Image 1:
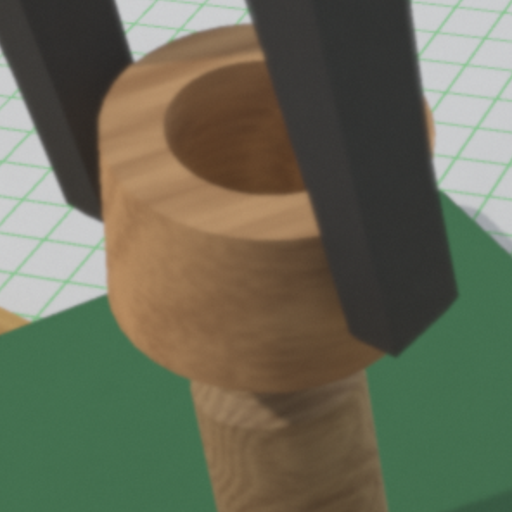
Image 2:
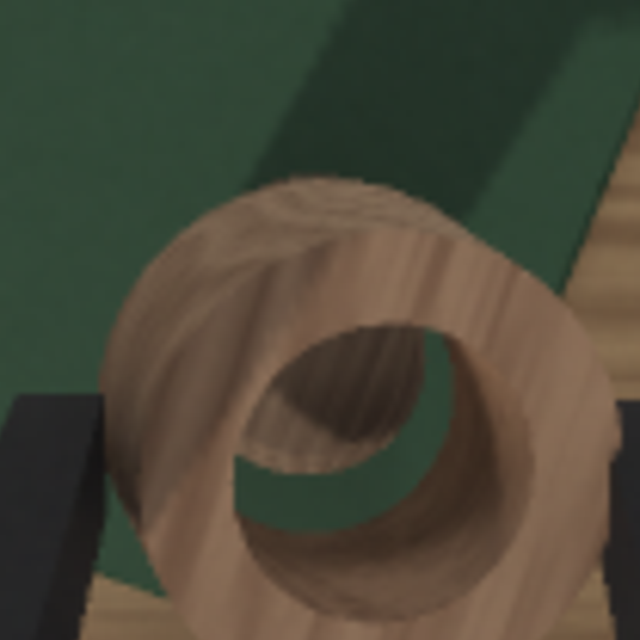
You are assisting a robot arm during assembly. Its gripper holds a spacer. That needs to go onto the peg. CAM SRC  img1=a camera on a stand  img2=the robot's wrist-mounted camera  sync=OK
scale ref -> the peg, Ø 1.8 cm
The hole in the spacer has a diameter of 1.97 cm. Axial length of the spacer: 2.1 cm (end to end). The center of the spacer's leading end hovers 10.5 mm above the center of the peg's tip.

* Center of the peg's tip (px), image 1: (274, 357)
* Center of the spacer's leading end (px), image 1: (266, 280)
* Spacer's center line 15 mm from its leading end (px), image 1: (268, 169)
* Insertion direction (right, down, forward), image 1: [0.06, 0.81, 0.58]
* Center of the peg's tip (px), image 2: (306, 365)
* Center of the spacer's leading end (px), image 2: (318, 399)
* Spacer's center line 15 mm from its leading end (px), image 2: (365, 453)
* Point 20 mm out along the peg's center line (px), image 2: (300, 432)
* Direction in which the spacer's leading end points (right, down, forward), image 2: [-0.23, -0.23, 0.95]
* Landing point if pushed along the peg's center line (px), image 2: (320, 365)
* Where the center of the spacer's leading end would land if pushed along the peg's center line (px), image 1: (282, 361)

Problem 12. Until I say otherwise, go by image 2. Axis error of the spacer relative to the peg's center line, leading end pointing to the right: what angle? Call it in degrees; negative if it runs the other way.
-13

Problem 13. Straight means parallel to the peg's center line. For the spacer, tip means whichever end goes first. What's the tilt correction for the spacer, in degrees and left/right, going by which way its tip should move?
13° right

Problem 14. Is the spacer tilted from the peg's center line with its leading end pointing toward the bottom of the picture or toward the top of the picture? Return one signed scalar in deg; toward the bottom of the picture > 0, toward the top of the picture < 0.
0

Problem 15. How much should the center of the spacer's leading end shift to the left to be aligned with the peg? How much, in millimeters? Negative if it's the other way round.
+1.1

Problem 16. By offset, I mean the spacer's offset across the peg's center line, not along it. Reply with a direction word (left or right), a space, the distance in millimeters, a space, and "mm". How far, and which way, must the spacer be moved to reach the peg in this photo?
left 1.1 mm
